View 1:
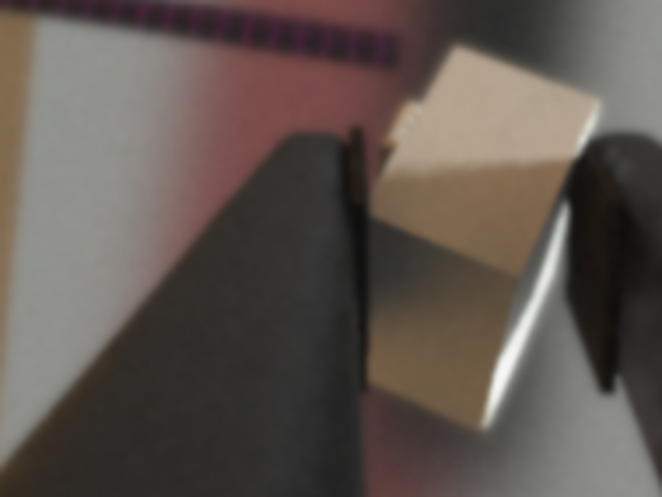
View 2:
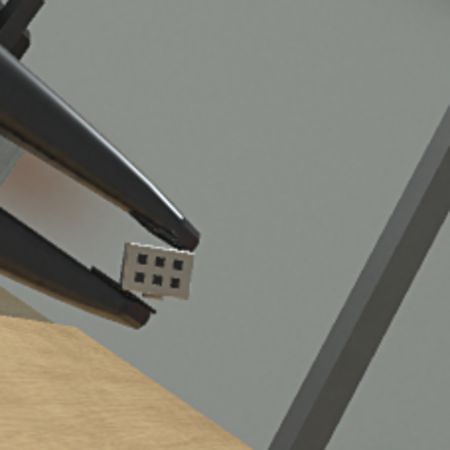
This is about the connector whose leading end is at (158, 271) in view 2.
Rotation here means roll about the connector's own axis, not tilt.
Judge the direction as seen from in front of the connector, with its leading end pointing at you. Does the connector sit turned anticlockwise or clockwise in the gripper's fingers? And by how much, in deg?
26° anticlockwise
